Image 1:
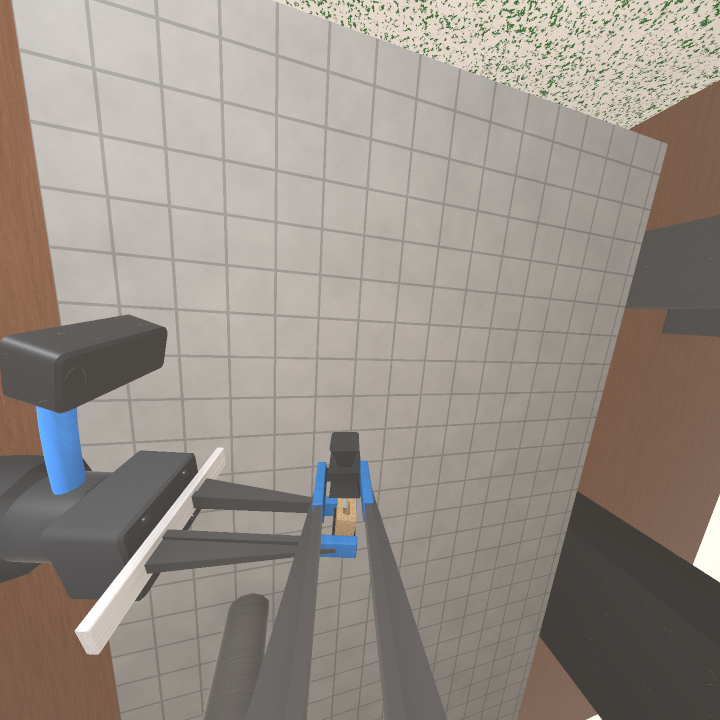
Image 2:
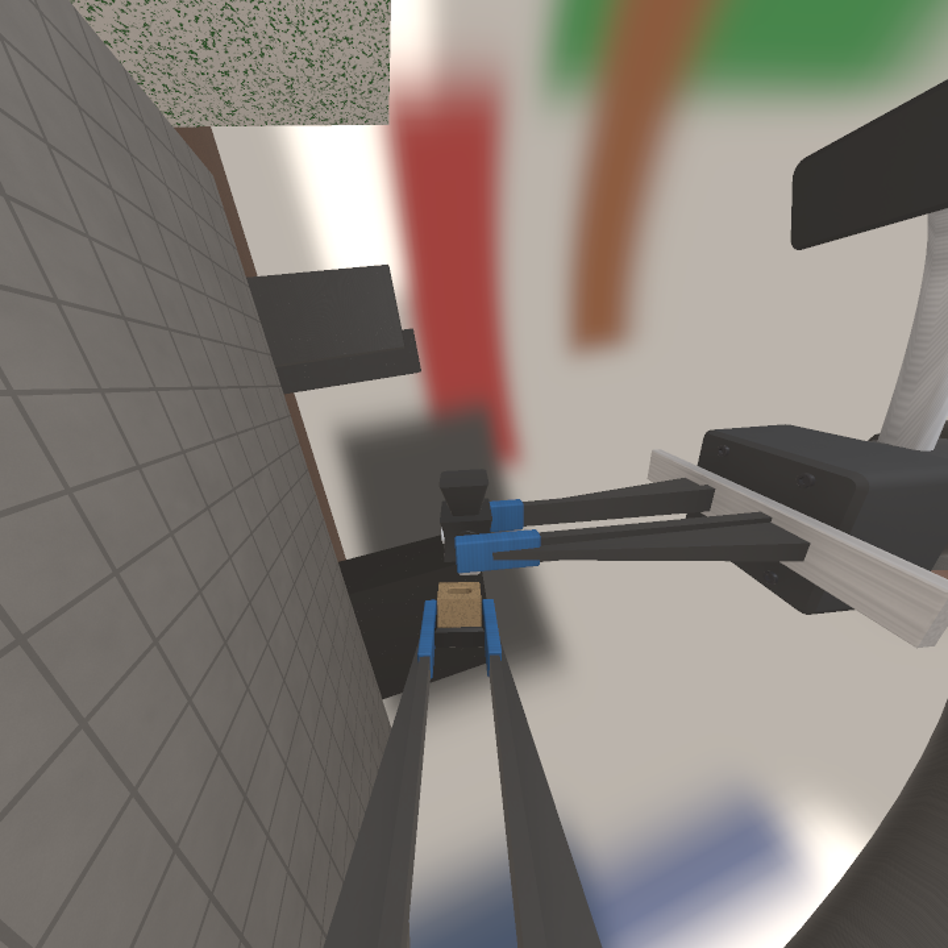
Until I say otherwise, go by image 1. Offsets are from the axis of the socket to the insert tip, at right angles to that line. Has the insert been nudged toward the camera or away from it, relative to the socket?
Toward it

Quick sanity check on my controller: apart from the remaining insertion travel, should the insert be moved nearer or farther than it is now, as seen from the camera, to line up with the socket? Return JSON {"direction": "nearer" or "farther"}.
{"direction": "farther"}

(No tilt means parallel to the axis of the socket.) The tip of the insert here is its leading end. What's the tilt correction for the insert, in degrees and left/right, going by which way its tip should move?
7° left

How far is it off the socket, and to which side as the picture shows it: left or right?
1 mm to the left

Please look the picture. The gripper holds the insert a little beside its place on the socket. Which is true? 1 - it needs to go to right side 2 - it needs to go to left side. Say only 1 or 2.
1

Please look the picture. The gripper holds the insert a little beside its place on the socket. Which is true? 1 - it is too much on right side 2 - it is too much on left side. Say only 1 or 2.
2

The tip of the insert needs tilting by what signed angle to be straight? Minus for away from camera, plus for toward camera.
-2°

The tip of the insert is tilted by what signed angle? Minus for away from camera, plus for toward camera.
+2°
